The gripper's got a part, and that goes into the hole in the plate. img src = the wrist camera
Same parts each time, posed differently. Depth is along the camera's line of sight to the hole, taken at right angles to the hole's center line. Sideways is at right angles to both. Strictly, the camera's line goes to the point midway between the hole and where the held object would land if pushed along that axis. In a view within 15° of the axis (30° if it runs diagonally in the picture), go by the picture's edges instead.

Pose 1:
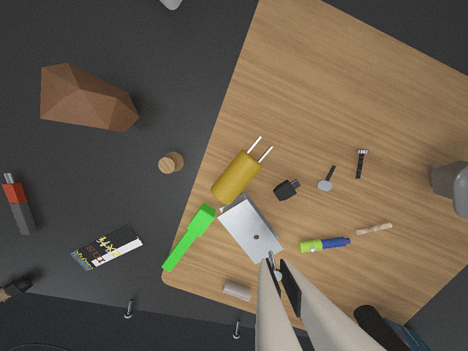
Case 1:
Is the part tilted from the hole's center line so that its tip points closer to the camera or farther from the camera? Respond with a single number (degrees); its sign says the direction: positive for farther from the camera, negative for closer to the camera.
+5
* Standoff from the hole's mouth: 18 mm

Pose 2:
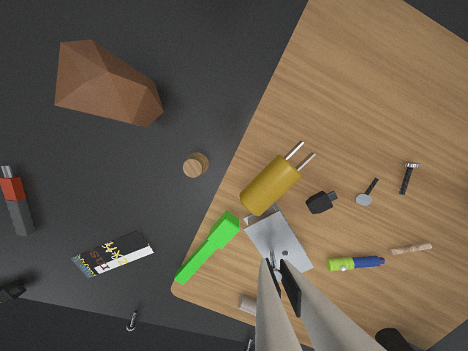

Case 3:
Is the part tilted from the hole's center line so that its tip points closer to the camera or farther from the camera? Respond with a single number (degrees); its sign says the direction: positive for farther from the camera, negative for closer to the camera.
+4
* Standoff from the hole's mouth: 0 mm

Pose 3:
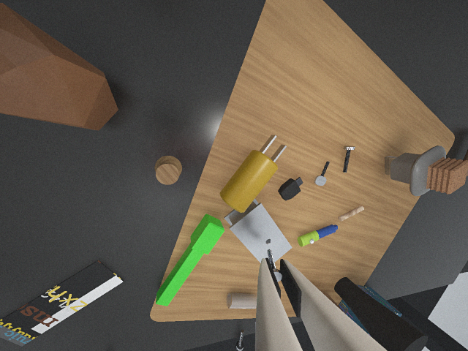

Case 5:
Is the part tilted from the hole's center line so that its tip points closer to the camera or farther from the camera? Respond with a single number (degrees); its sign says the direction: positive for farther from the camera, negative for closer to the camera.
+12
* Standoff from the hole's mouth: 10 mm

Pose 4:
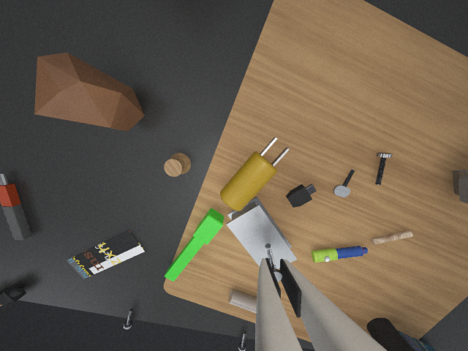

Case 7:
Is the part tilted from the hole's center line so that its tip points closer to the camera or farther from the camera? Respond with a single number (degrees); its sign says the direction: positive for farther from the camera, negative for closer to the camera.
0
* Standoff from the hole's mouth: 6 mm

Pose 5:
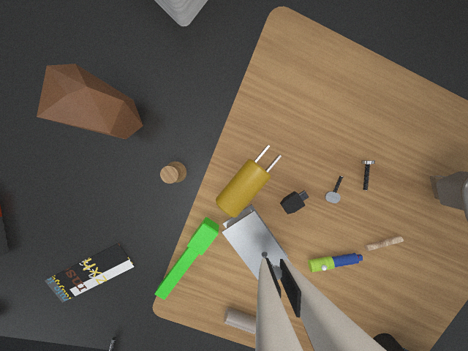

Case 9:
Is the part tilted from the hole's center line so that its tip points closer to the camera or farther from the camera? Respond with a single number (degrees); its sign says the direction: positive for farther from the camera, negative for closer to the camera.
+12
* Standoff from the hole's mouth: 3 mm

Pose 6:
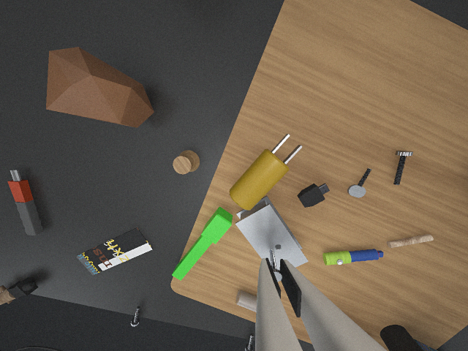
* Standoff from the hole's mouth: 2 mm

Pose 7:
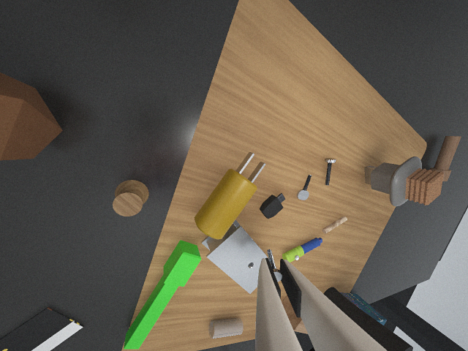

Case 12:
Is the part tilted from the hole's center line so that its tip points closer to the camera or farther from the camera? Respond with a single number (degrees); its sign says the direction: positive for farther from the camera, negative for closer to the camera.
+14
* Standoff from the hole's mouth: 1 mm

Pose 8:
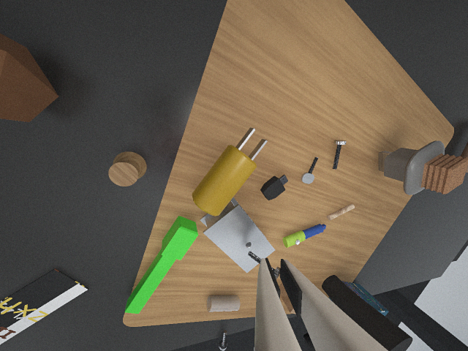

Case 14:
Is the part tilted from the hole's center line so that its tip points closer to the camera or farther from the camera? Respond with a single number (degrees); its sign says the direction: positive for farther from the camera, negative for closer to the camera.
-19
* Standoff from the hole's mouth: 5 mm
